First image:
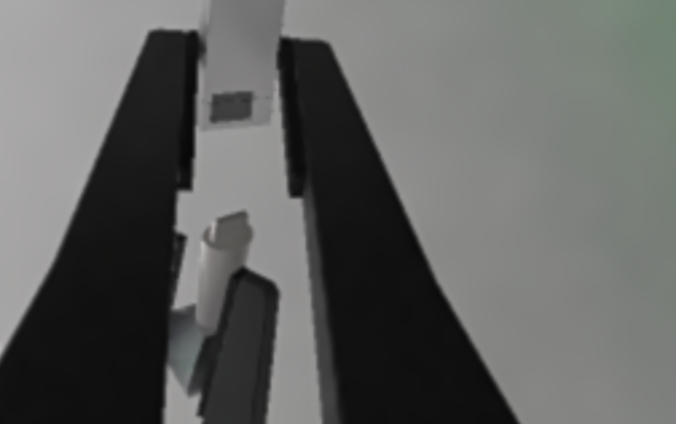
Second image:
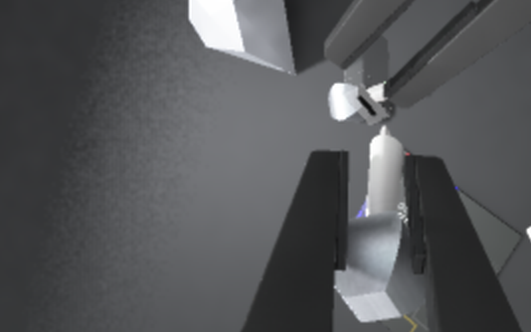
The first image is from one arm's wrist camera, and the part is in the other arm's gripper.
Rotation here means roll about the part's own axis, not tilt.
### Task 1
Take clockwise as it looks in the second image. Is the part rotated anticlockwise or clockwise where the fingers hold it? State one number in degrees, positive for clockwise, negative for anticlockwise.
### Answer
-26

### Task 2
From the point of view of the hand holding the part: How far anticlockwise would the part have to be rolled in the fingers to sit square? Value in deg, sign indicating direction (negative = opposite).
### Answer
-26

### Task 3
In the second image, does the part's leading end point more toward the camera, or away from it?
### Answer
away

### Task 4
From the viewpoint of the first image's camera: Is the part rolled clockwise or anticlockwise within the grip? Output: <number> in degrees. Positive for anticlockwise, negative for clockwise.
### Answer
-26

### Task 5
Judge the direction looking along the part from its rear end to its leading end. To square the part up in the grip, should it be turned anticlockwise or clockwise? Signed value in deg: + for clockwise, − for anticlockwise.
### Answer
26
